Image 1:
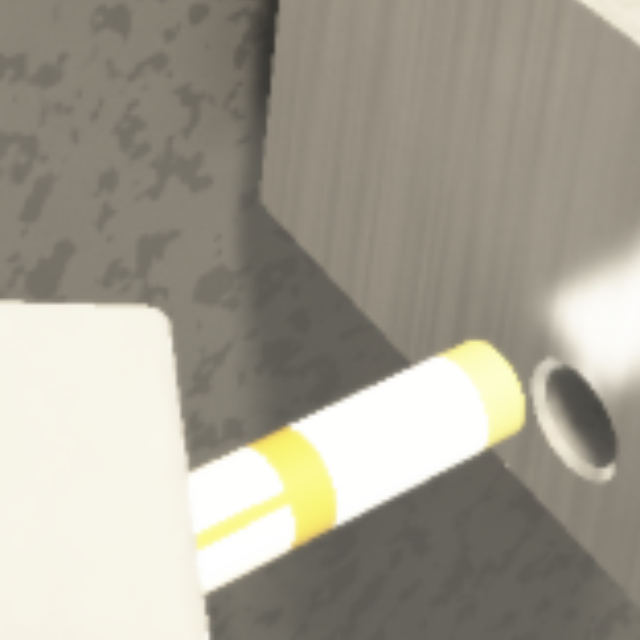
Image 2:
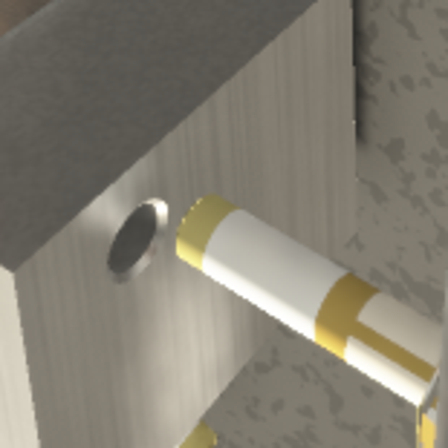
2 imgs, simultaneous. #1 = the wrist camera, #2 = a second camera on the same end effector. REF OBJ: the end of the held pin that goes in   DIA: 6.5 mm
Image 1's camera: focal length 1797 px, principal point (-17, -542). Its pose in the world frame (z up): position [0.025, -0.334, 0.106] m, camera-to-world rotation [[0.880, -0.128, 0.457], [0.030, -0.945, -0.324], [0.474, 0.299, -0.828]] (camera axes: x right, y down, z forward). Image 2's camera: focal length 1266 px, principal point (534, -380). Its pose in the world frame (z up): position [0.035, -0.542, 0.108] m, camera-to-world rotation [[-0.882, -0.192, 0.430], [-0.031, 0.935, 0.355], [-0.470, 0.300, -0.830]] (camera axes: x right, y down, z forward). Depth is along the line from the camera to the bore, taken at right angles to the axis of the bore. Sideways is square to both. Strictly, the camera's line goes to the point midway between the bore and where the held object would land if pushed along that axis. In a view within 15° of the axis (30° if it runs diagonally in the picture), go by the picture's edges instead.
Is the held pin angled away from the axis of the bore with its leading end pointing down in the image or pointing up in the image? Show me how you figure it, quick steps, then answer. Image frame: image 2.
Leading end at (195, 223)
20 mm back along its center line: (353, 319)
If it were straight, that would be at (358, 307)
The difference has a component of 12.6 px down in the image
At about 12.11 px/mm, that's 12.6 / 12.11 = 1.0 mm
Its tail end leans asin(1.0 / 20) = 3° that way, so its leading end points up in the image
=> up
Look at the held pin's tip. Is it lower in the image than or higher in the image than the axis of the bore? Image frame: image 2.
higher
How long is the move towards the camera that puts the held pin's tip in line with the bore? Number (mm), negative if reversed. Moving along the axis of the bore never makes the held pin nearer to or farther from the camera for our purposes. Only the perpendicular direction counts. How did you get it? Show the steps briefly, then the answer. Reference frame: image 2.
Image 2: leading end at (195, 223), bore at (138, 240)
Image 1: leading end at (495, 385), bore at (573, 420)
Let g be the gap along the axis, d the offset away from image 2's camera, and s the offset downward in image 2
s ≈ -3.7 mm
In image 2 it looks 4.1 mm out along the axis: 0.85 g + 0.53 d + 0.01 s = 4.1
In image 1 it looks -4.1 mm across the axis (down is positive): -0.91 d + 0.41 s = -4.1
Solving: g = 3.1 mm, d = 2.8 mm
=> 2.8
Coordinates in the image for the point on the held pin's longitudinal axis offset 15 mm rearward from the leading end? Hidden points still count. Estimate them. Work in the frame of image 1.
(336, 463)
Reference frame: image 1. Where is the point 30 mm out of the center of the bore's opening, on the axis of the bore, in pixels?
(228, 596)
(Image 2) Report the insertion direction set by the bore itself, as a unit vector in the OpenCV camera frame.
[-0.88, -0.19, 0.43]
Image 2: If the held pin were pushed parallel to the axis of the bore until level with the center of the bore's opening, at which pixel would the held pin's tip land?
(171, 211)
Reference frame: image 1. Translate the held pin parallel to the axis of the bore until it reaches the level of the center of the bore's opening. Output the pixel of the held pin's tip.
(526, 369)
